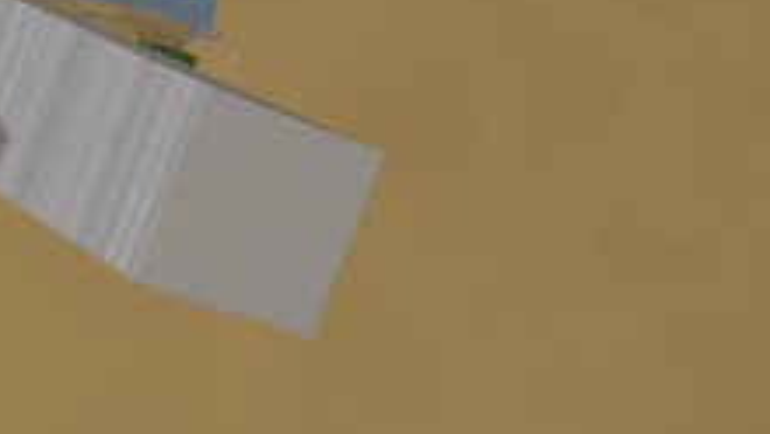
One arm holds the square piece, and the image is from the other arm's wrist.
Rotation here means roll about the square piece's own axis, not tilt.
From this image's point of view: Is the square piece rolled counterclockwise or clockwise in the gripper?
Clockwise
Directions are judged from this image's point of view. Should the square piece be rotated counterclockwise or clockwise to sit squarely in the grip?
Counterclockwise
